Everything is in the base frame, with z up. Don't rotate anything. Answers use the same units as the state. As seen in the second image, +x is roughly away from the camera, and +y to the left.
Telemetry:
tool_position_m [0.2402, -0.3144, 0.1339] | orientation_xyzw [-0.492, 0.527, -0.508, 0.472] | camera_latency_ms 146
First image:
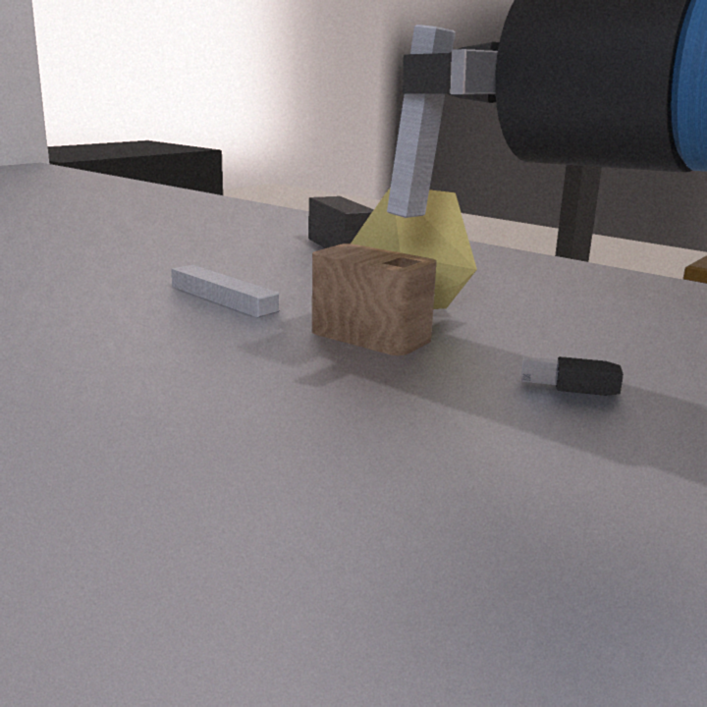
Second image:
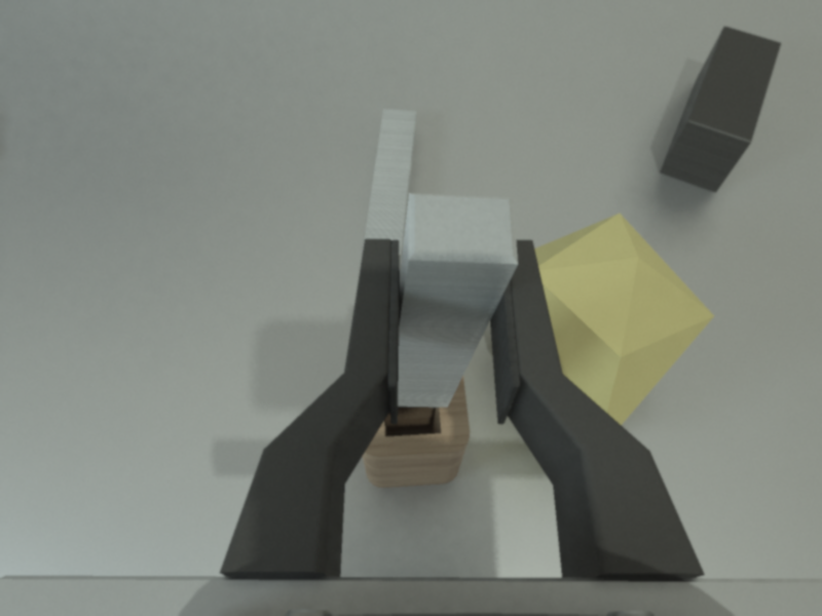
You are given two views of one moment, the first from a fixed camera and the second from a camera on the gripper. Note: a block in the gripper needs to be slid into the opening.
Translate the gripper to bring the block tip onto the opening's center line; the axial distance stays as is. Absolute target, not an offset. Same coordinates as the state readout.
[0.2400, -0.3131, 0.1339]

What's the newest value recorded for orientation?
[-0.492, 0.527, -0.508, 0.472]

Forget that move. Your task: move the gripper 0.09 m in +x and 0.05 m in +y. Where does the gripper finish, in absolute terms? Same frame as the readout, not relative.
[0.3302, -0.2644, 0.1339]
